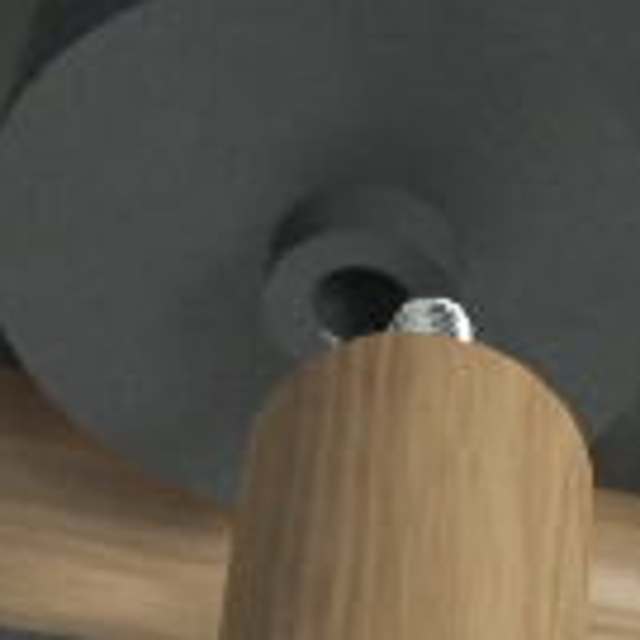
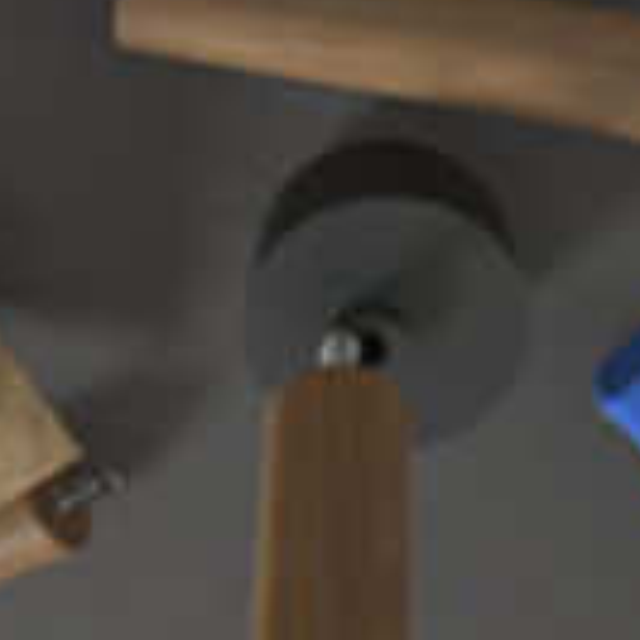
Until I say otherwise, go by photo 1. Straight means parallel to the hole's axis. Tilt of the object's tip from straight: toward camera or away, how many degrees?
Away, 9°
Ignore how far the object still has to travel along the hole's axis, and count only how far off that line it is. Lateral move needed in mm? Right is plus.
-5 mm
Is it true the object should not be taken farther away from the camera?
Yes
